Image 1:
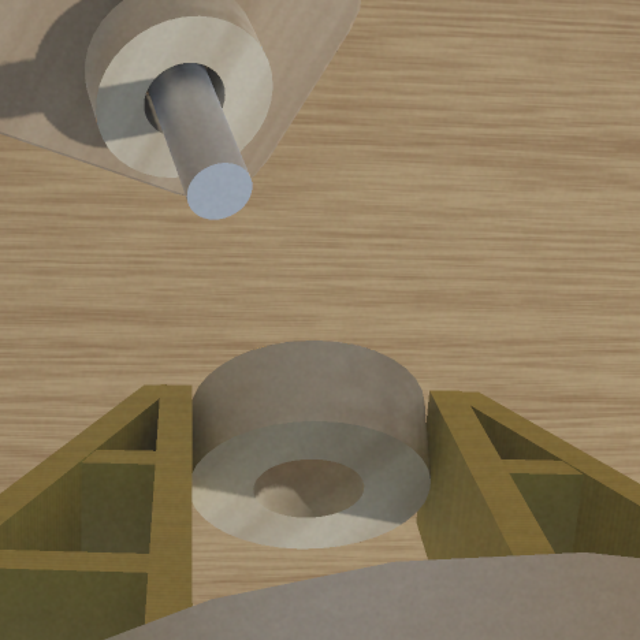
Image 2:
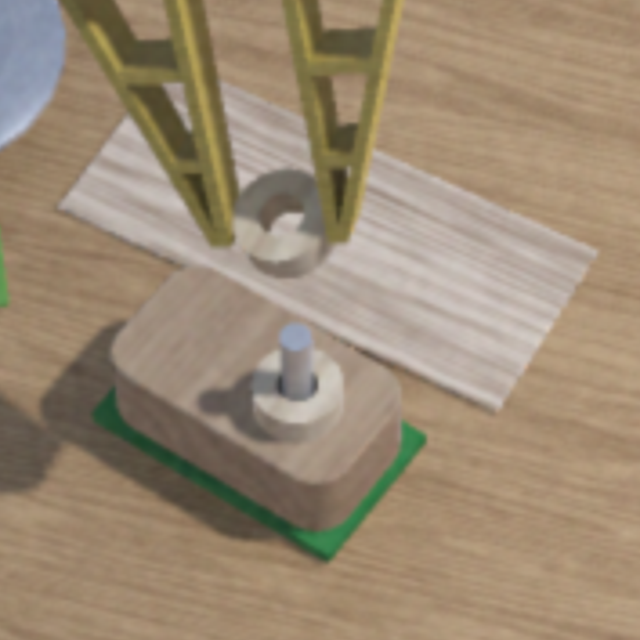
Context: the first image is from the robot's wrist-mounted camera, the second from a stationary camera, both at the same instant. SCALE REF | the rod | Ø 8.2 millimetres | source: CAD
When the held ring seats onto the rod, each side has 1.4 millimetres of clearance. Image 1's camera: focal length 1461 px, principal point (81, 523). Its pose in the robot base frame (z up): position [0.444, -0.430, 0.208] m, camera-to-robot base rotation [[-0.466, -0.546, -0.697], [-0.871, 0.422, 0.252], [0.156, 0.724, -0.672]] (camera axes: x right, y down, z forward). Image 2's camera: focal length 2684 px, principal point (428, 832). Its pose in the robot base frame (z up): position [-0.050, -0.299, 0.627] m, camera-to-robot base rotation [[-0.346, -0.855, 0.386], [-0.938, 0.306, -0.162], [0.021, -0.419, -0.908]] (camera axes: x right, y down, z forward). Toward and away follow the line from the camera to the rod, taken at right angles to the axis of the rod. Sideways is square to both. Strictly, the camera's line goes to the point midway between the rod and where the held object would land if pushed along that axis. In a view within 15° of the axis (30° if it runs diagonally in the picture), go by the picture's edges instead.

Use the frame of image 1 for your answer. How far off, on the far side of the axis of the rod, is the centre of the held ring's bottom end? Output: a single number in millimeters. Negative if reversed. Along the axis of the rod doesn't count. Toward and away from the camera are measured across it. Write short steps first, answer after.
Image 1: leading end at (306, 409), rod at (219, 191)
Image 2: leading end at (291, 233), rod at (295, 336)
Let g be the gap along the axis, d the offset away from image 1's camera, and s the offset to the right in image 1
s ≈ 0.3 mm
In image 1 it looks 24.0 mm out along the axis: 0.6 g + 0.8 d = 24.0
In image 2 it looks 24.4 mm out along the axis: 0.58 g - 0.8 d + 0.15 s = 24.4
Solving: g = 41.0 mm, d = -0.7 mm
Answer: -0.7
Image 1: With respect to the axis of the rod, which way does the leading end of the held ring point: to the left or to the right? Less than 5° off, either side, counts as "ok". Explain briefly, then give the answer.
Leading end at (306, 409)
10 mm back along its center line: (308, 491)
If it were straight, that would be at (332, 477)
The difference has a component of 27.3 px to the left
At about 10.14 px/mm, that's 27.3 / 10.14 = 2.7 mm
Its tail end leans asin(2.7 / 10) = 16° that way, so its leading end points to the right
Answer: right
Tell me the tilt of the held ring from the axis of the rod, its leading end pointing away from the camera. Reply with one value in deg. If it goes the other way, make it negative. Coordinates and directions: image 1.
-7
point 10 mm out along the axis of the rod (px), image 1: (238, 239)
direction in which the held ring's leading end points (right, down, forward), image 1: [0.06, -0.86, 0.51]
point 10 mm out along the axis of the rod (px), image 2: (294, 313)
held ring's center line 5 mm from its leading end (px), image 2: (286, 223)
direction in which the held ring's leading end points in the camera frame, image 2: [0.21, 0.24, 0.95]
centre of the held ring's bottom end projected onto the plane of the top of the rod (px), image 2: (295, 333)
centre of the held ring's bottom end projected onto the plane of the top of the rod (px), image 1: (219, 185)
